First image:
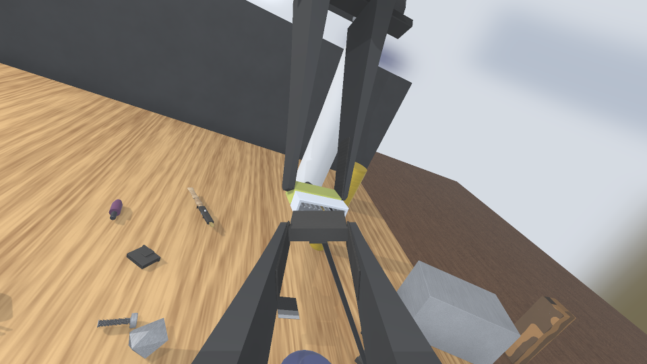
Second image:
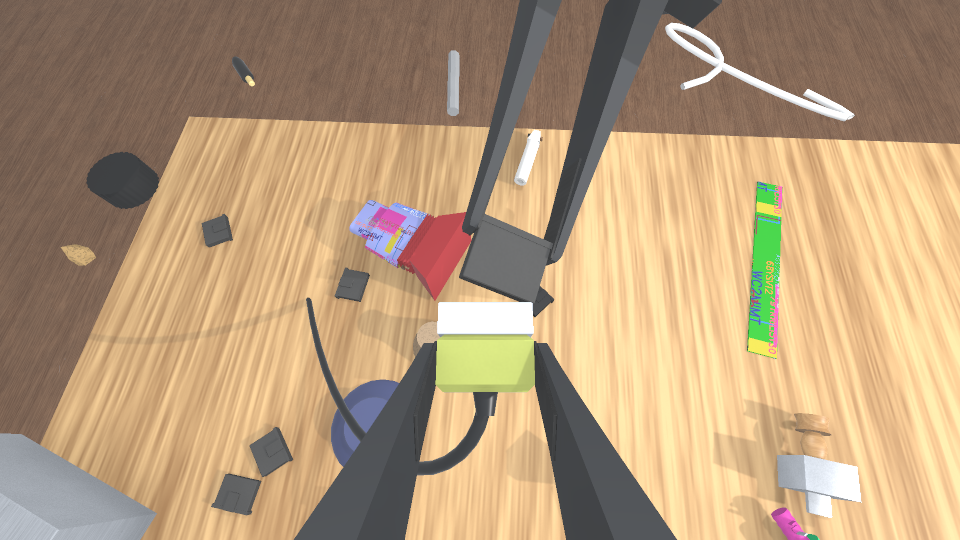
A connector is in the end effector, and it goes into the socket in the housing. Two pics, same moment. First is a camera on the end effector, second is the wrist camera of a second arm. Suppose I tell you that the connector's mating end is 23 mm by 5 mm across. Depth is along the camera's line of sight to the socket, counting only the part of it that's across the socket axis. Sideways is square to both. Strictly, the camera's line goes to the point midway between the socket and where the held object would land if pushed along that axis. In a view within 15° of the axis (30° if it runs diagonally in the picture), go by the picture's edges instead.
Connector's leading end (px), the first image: (318, 215)
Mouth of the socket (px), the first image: (322, 211)
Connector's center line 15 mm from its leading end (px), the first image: (318, 230)
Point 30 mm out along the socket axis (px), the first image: (345, 249)
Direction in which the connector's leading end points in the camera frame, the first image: [-0.03, -0.28, 0.96]
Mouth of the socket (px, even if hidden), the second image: (485, 304)
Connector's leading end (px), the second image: (496, 291)
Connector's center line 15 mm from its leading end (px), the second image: (511, 244)
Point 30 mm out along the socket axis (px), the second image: (485, 209)
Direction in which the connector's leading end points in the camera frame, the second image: [-0.31, 0.92, -0.24]
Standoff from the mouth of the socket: 4.1 mm
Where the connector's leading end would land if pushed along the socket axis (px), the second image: (496, 305)
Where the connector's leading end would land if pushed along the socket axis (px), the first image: (315, 211)
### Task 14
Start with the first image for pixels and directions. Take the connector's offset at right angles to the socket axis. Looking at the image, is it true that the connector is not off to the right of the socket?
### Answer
Yes
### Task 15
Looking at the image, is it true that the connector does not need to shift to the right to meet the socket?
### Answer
No
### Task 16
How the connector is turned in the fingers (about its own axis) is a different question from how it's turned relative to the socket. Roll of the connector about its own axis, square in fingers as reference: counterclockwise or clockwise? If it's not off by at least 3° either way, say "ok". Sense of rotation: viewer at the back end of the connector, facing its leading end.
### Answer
ok
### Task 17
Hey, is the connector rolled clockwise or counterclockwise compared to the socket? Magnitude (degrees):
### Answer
Counterclockwise, 18.7°
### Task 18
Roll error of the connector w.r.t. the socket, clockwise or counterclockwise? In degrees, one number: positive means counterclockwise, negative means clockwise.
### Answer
18.7
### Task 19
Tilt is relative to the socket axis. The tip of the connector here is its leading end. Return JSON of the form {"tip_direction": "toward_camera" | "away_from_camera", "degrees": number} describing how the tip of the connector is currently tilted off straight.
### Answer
{"tip_direction": "away_from_camera", "degrees": 14.7}
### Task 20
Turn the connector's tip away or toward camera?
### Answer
toward
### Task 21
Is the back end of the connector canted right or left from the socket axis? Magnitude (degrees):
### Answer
Left, 10.7°
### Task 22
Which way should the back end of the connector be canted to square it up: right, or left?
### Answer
It should be canted right.
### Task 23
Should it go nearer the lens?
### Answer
No
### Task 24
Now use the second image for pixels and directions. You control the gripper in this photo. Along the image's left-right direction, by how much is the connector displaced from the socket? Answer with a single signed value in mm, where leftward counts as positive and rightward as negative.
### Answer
-3.2 mm
